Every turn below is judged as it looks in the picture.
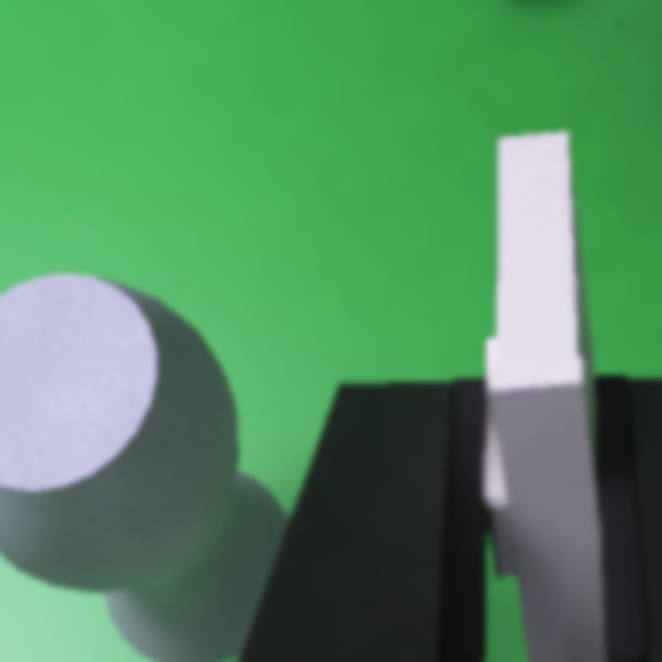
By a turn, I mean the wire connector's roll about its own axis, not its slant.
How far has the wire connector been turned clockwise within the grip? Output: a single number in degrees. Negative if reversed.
-5

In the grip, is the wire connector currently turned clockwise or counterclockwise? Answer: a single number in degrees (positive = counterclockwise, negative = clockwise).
5
